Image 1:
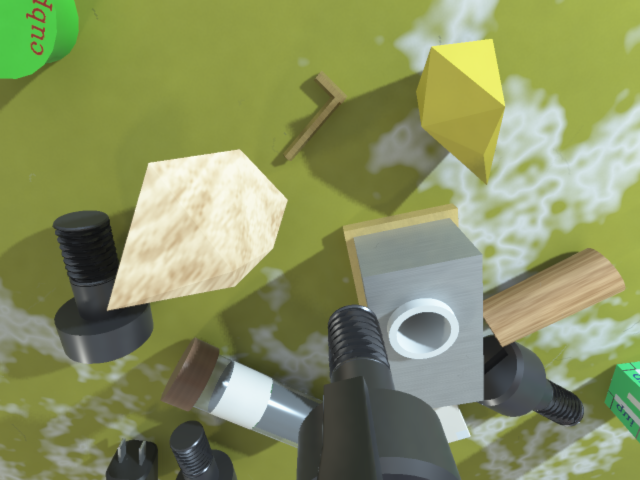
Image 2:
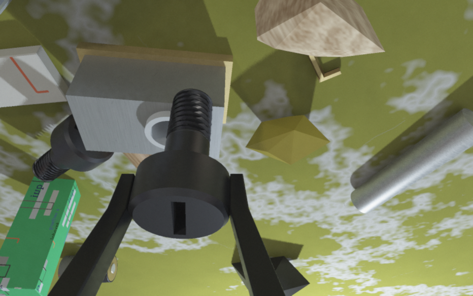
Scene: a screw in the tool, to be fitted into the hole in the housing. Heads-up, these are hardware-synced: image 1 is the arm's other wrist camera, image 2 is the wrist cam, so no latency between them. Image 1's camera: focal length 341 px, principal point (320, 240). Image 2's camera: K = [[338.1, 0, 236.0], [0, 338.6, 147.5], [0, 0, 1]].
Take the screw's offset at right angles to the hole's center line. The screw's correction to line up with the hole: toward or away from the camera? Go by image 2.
Away

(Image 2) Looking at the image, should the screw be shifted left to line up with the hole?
Yes

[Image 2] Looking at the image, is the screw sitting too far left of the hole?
No
